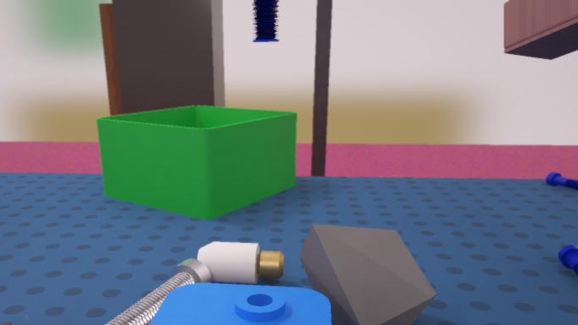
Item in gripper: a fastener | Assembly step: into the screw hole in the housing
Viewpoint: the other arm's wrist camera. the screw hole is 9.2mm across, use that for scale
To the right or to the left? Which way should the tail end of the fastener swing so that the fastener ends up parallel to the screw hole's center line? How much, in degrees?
1 degree right
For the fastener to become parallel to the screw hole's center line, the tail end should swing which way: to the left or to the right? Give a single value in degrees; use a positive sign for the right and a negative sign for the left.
+1
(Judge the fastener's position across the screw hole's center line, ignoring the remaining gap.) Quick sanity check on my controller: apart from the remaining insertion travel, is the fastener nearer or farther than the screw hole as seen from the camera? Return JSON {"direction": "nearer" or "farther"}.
{"direction": "nearer"}
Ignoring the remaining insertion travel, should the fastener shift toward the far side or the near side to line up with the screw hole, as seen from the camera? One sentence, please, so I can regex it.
It should shift toward the far side.
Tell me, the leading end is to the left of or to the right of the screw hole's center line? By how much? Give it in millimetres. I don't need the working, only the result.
2 mm right
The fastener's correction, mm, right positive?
-2 mm
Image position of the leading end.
(266, 41)
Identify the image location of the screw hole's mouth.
(259, 299)
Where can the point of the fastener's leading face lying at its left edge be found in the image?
(252, 42)
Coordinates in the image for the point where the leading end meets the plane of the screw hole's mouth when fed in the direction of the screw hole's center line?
(265, 303)
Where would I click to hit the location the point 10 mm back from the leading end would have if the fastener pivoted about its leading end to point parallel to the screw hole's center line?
(266, 3)
